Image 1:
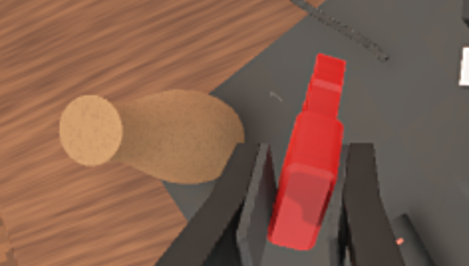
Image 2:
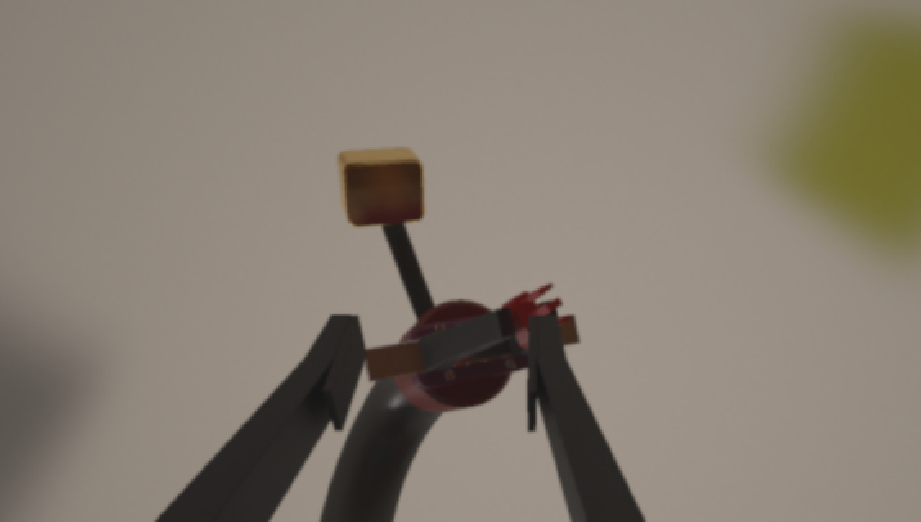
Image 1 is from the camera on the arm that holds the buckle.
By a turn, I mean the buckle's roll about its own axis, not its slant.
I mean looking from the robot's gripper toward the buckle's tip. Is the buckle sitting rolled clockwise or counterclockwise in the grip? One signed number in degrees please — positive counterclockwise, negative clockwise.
-19
